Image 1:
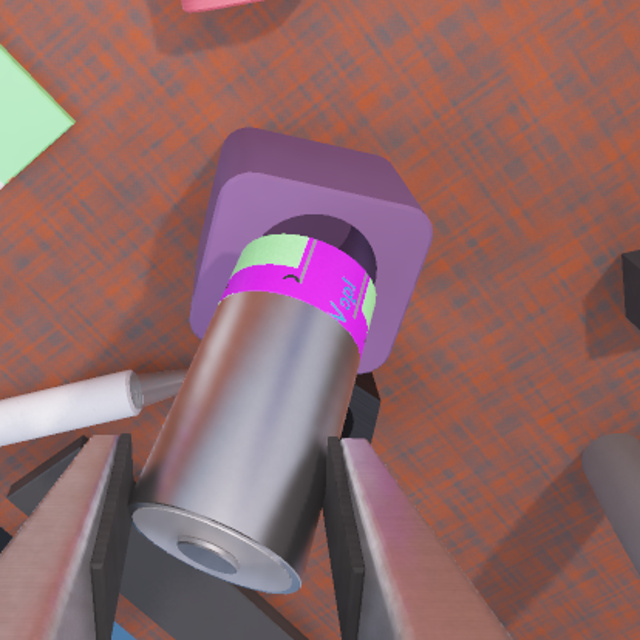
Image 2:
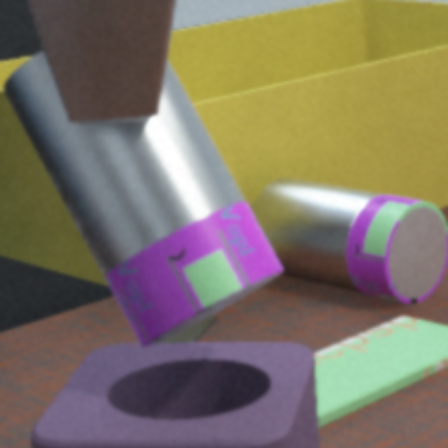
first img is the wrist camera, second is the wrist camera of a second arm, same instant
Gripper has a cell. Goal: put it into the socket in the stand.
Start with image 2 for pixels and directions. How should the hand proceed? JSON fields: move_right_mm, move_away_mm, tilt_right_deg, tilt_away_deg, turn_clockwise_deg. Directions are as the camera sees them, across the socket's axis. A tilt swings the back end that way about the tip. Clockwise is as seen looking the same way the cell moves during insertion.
{"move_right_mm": -6.2, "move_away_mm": -3.2, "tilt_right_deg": 24, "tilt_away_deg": -22, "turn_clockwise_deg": 0}
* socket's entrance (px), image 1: (311, 273)
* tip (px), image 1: (305, 281)
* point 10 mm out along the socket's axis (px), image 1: (315, 293)
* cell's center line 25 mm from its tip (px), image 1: (273, 373)
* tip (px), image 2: (214, 310)
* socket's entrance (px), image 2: (189, 387)
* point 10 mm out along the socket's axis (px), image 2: (186, 342)
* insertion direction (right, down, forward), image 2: [0.04, 0.96, 0.27]
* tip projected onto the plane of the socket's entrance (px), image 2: (219, 379)
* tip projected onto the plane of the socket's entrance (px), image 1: (300, 252)
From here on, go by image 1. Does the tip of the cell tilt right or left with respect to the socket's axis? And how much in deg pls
25° right
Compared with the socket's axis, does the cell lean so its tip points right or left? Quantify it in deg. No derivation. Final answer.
25° right
